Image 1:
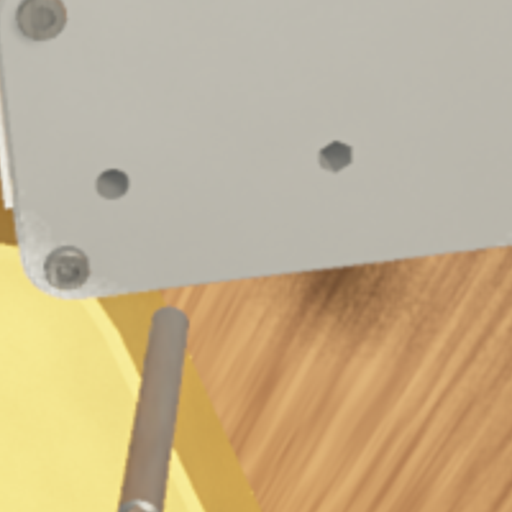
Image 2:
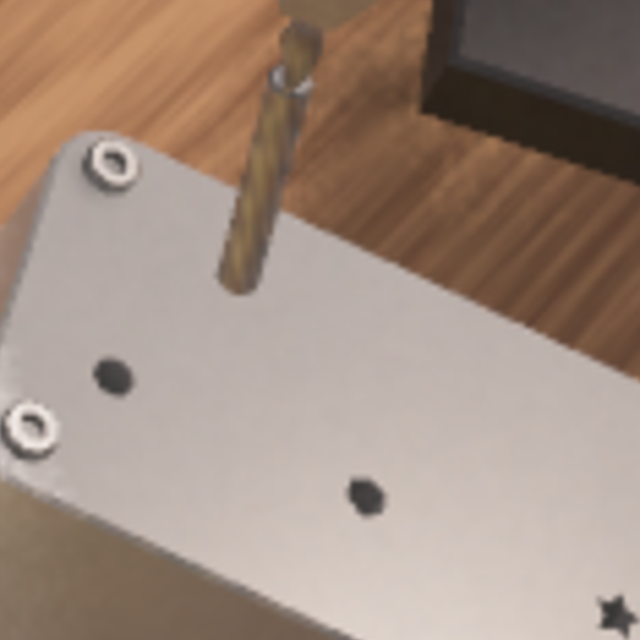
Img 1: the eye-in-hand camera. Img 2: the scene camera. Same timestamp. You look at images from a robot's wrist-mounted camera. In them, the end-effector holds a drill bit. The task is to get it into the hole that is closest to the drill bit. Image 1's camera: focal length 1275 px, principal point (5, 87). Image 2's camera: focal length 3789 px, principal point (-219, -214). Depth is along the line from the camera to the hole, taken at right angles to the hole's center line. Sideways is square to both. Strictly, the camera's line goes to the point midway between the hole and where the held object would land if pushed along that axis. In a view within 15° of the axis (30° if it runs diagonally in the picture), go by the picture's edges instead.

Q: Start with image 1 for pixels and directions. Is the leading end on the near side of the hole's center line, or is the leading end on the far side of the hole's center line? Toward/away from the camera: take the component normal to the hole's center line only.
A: Far side
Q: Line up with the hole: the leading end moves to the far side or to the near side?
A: Near side
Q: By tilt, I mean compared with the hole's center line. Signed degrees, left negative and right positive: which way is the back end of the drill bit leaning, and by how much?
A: -15°
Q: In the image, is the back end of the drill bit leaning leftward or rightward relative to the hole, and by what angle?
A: Leftward, 15°
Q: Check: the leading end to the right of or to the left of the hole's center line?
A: Right
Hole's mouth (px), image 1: (112, 184)
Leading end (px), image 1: (170, 320)
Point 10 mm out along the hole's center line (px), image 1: (125, 225)
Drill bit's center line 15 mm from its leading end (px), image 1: (155, 414)
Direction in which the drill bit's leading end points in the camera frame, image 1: [0.21, -0.41, 0.89]
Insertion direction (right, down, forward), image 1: [-0.06, -0.39, 0.92]
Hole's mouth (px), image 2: (114, 377)
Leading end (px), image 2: (237, 280)
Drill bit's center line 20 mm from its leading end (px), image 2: (274, 142)
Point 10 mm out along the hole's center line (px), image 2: (156, 325)
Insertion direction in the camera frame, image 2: [-0.33, 0.59, 0.74]
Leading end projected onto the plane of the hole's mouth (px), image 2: (127, 412)
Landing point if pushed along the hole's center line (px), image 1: (132, 204)
